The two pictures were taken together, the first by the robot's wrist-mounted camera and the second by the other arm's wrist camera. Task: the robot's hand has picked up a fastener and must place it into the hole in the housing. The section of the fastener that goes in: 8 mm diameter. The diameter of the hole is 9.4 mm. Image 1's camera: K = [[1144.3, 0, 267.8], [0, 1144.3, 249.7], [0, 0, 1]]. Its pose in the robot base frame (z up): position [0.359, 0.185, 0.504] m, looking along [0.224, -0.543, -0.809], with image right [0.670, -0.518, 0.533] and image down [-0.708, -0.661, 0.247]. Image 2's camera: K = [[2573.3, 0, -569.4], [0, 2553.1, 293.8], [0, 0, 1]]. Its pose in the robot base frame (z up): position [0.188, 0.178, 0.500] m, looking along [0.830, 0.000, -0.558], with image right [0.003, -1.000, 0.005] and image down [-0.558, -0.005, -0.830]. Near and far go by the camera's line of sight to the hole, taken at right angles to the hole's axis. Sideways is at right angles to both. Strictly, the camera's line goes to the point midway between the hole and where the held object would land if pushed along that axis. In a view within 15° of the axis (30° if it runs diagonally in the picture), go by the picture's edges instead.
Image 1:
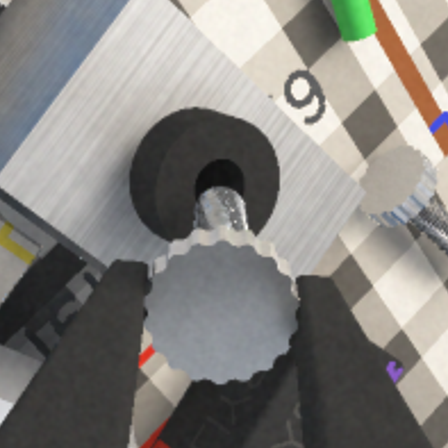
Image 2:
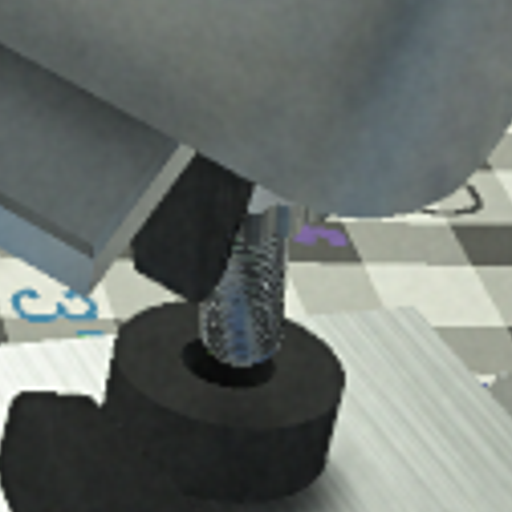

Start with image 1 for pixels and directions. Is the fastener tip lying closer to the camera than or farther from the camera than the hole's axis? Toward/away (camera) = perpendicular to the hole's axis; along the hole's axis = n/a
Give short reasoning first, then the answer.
Image 1: leading end at x=220, y=210, hole at x=219, y=187
Image 2: leading end at x=241, y=332, hole at x=228, y=361
Let g be the gap along the axis, d the offset away from image 1's camera, and s the offset downward in image 1
s ≈ 3.2 mm
In image 1 it looks 1.3 mm out along the axis: 0.54 g + 0.84 d - 0.01 s = 1.3
In image 2 it looks 3.1 mm out along the axis: 0.83 g + 0.4 d - 0.39 s = 3.1
Solving: g = 6.5 mm, d = -2.6 mm
Answer: closer

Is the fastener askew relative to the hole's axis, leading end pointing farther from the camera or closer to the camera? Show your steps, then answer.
Leading end at x=220, y=210
30 mm back along its center line: x=221, y=283
If it were straight, that would be at x=332, y=259
The difference has a component of 74.9 px closer to the camera
At about 6.09 px/mm, that's 74.9 / 6.09 = 12.3 mm
Its rear end leans asin(12.3 / 30) = 24° that way, so its leading end points farther from the camera
Answer: farther
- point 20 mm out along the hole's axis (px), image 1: x=288, y=215
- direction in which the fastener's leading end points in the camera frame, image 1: [-0.04, -0.35, 0.94]
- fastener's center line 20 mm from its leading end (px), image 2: x=244, y=232
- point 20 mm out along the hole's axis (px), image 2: x=264, y=196
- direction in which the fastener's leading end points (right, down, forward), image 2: [0.25, 0.48, 0.84]
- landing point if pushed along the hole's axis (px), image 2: x=230, y=384
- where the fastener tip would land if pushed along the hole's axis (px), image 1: x=200, y=201

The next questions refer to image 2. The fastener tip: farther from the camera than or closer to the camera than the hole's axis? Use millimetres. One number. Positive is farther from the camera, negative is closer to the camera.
-4.0
